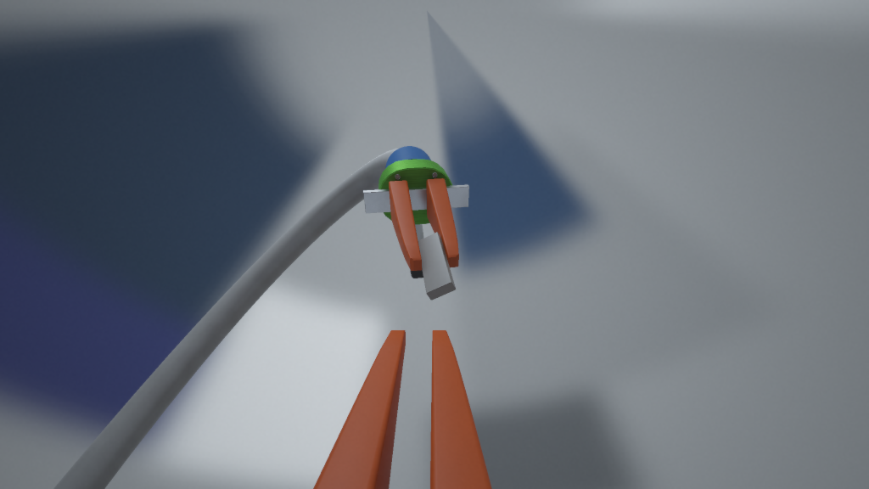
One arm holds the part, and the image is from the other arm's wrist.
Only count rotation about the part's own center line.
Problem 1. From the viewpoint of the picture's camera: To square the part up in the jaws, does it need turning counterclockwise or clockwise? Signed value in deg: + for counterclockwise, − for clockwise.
-25.4
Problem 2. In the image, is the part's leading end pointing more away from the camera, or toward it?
Toward
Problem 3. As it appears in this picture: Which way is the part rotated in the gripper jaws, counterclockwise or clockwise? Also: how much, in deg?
Counterclockwise, 25.4°
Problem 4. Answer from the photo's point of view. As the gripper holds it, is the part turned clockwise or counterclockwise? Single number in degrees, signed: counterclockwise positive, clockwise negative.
25.4
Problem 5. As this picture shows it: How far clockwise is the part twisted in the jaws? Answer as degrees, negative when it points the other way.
-25.4
